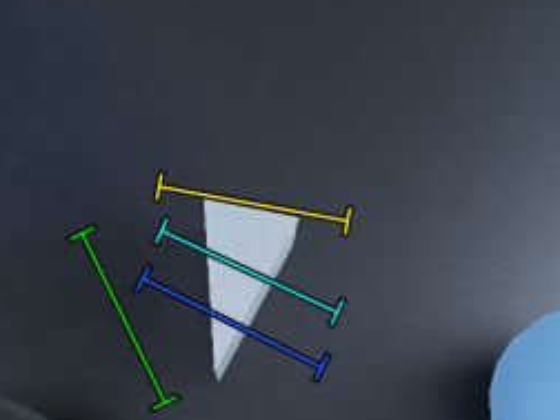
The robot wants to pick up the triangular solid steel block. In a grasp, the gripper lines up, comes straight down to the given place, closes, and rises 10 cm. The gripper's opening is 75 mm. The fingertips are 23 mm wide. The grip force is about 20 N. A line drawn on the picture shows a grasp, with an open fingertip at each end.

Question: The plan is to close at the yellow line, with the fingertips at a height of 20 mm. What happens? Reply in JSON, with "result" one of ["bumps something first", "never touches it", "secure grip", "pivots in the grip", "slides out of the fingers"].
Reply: {"result": "secure grip"}
